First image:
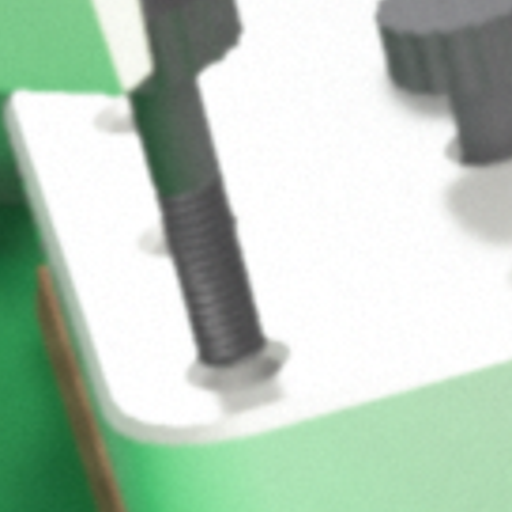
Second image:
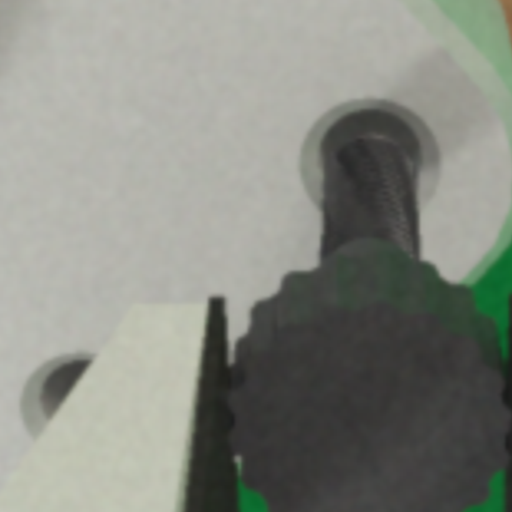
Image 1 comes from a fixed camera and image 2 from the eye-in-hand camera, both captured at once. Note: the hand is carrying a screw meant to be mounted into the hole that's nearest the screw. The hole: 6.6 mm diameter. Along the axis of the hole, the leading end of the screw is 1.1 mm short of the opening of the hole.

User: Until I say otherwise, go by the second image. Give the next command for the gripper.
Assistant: It's lined up and straight, so push it straight in.
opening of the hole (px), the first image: [237, 364]
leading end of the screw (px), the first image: [232, 351]
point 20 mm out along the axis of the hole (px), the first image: [175, 133]
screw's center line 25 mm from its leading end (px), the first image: [155, 60]
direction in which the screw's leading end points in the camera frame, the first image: [0.23, 0.85, 0.48]
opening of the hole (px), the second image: [370, 165]
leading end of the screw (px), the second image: [370, 175]
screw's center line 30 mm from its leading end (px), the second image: [370, 419]
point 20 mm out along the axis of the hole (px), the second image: [372, 313]
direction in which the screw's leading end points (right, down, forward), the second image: [-0.06, -0.58, 0.81]
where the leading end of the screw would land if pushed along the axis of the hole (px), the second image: [370, 168]
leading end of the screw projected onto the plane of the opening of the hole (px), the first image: [236, 364]

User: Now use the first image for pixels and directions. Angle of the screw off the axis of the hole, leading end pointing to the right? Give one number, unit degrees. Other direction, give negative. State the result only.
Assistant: 0

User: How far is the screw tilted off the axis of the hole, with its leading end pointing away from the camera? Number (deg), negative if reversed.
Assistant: 0
